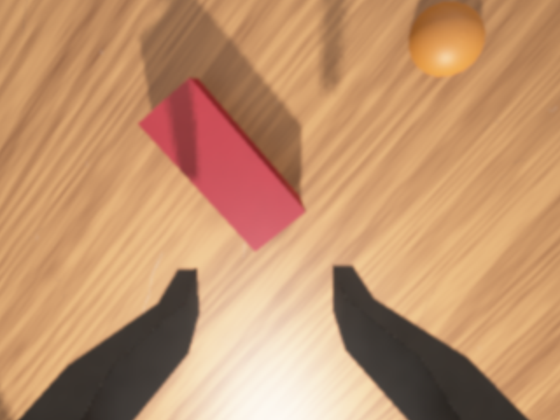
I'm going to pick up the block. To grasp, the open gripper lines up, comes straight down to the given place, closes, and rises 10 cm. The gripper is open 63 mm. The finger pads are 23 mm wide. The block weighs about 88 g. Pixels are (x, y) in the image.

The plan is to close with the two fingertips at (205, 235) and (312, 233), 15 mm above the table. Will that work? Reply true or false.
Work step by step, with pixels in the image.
Way in: clear.
The fingers overlap it by 13 mm from their tips.
They meet a corner or a slope.
That's too steep for friction to hold.
Answer: false
